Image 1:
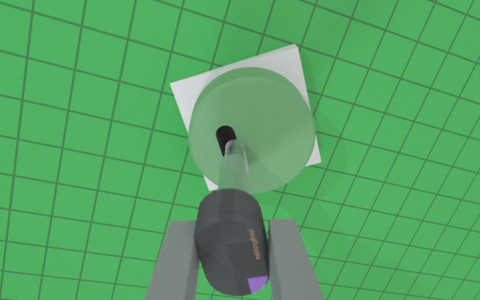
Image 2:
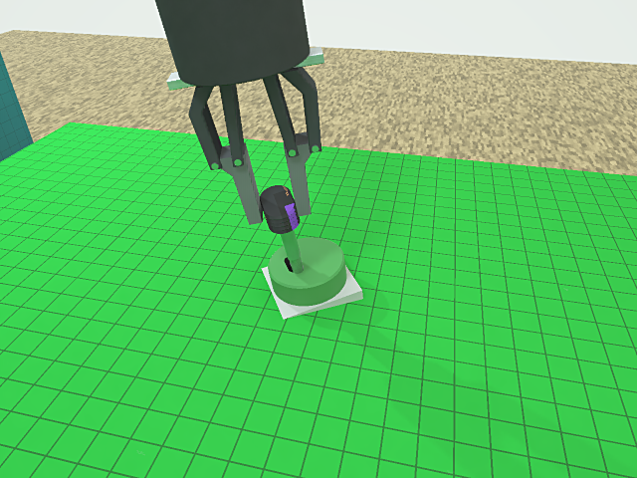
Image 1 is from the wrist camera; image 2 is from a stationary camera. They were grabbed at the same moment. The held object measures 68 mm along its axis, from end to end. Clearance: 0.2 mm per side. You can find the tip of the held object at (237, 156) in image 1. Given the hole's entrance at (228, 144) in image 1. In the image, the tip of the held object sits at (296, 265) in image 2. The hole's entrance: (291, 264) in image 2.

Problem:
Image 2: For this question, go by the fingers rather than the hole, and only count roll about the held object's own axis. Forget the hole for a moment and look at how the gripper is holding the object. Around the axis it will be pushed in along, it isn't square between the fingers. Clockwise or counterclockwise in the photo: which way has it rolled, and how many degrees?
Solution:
counterclockwise, 11 degrees
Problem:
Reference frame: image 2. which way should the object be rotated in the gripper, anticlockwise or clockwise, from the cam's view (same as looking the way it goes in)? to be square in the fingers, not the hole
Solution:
clockwise
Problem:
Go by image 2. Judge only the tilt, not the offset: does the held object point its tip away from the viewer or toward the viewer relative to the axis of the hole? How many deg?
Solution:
5° away
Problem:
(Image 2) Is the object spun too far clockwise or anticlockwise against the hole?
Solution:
clockwise
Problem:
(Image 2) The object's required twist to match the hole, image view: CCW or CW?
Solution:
CCW
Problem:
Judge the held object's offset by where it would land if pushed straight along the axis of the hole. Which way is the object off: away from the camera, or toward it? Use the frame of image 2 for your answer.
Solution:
toward
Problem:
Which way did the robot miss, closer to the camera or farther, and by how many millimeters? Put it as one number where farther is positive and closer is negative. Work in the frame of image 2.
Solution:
-5.7 mm
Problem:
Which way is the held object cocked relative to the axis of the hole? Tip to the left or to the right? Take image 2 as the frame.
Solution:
Right
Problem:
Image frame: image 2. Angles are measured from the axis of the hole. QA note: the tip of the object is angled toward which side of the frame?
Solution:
Right
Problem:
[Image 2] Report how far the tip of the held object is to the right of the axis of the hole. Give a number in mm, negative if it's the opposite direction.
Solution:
3.6
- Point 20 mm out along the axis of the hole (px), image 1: (229, 163)
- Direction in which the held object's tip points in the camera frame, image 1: [0.02, -0.51, 0.86]
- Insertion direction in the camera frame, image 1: [-0.03, -0.43, 0.90]
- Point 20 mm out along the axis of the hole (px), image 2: (287, 245)
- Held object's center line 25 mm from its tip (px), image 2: (289, 242)
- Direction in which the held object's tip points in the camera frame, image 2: [0.18, 0.72, 0.68]
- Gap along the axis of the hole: 2.6 mm
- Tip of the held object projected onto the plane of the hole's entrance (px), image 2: (297, 267)
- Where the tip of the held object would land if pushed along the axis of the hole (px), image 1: (237, 154)
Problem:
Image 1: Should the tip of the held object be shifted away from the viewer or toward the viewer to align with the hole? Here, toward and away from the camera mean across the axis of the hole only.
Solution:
Toward
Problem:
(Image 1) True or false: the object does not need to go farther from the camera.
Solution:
True
